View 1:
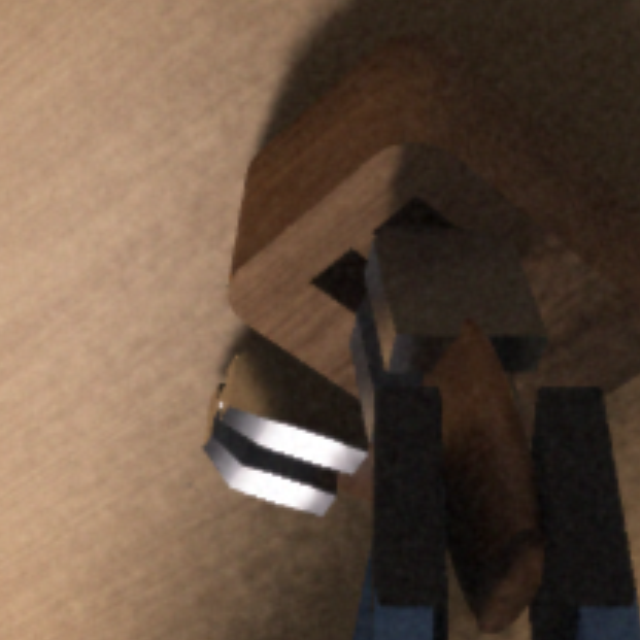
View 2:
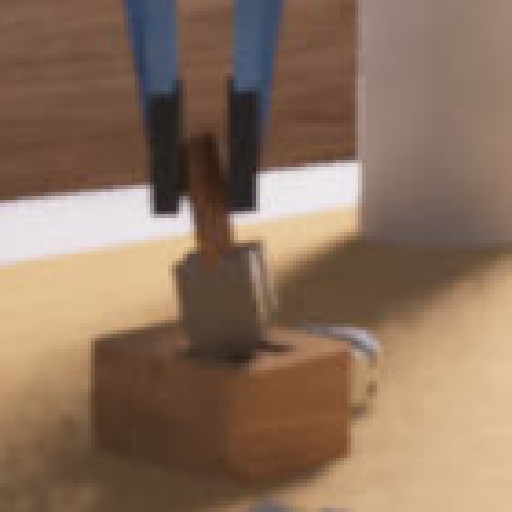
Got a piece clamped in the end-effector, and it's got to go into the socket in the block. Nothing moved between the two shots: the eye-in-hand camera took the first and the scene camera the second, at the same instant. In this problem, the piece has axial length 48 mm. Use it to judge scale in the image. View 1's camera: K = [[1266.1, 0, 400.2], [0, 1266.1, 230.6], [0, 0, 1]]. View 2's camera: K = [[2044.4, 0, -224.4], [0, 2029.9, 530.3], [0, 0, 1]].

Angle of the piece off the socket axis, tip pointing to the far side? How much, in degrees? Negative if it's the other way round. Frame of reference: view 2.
-0.8
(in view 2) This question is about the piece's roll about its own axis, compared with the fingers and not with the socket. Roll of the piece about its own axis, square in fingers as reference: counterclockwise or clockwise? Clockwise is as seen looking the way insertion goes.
clockwise
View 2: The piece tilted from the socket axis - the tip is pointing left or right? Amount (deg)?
right, 10.1°
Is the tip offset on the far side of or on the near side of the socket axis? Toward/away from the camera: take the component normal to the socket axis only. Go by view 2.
near side
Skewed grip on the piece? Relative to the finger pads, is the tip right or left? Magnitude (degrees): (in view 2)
right, 9.8°
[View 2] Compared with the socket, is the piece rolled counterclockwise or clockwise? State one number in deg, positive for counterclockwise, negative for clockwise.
33.9
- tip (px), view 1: [420, 261]
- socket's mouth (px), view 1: [417, 281]
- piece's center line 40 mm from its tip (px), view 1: [491, 514]
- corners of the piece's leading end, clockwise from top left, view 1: [385, 225], [471, 228], [453, 294], [370, 293]
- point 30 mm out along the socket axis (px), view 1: [418, 459]
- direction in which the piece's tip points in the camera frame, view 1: [-0.17, -0.63, 0.75]
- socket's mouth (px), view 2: [238, 349]
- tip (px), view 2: [236, 349]
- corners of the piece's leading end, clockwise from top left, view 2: [216, 346], [265, 339], [256, 352], [206, 359]
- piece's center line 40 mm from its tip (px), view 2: [203, 174]
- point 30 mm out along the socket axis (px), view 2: [238, 218]
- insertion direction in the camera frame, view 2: [0.07, 0.95, 0.31]
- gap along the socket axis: 1.2 mm
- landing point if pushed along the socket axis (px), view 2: [236, 354]
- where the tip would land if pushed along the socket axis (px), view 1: [420, 255]
